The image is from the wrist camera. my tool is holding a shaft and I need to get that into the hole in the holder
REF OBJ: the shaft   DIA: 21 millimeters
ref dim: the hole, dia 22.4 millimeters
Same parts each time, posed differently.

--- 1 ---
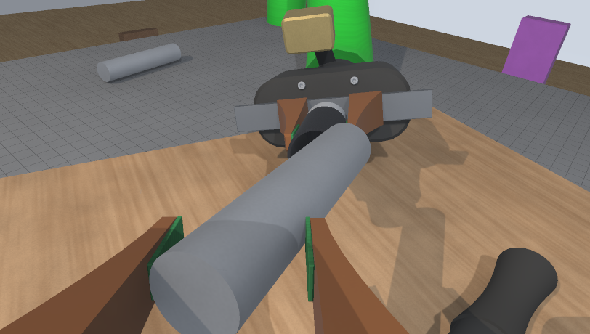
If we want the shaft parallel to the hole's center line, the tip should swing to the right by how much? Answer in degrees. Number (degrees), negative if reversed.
-14

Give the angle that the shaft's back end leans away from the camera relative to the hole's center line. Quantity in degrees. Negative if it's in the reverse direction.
4

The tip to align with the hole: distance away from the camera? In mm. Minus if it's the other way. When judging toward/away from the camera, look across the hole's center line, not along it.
9

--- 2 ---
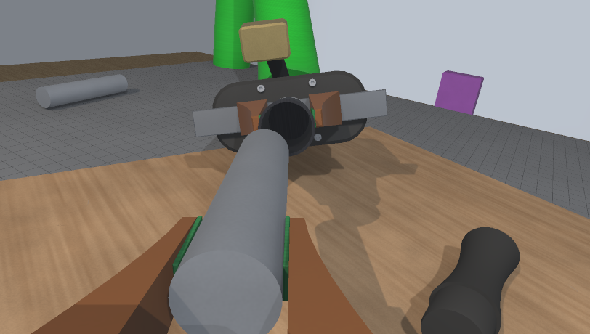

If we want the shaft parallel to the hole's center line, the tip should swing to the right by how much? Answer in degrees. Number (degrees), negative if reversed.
0

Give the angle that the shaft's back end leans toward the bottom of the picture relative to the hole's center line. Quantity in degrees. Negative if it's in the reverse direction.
7

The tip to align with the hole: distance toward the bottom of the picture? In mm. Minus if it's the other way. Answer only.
-10

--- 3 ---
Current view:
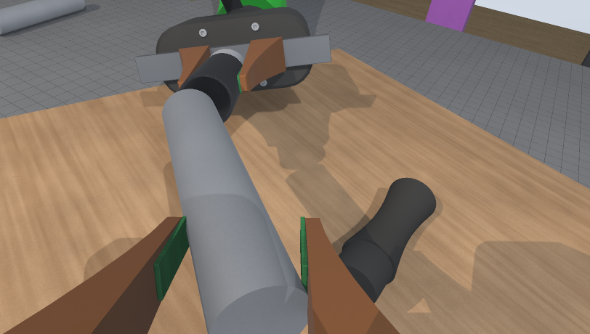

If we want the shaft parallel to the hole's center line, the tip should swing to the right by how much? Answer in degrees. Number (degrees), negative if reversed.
20

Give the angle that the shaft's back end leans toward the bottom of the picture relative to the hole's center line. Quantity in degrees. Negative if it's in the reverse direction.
7

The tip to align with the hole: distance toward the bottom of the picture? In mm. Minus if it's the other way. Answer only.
1
